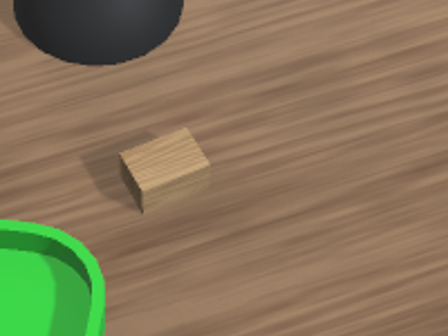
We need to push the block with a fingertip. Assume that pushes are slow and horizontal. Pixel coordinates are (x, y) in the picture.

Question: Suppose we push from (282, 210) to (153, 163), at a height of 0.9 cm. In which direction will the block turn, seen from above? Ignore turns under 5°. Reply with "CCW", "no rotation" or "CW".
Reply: CCW
